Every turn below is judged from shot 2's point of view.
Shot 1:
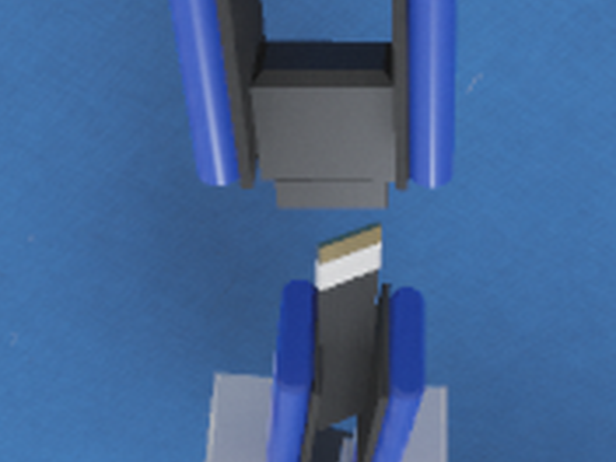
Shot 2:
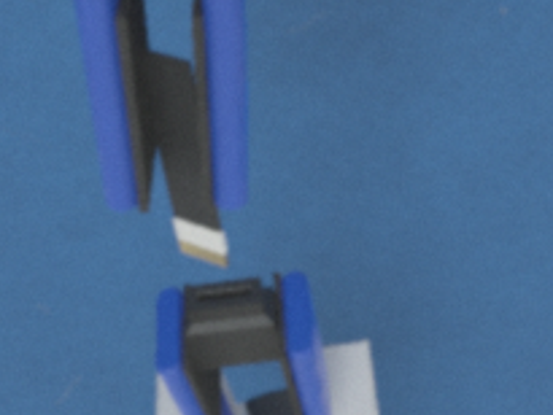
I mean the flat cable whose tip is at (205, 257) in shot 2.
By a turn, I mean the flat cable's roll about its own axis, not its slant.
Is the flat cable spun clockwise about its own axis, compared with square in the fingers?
Yes
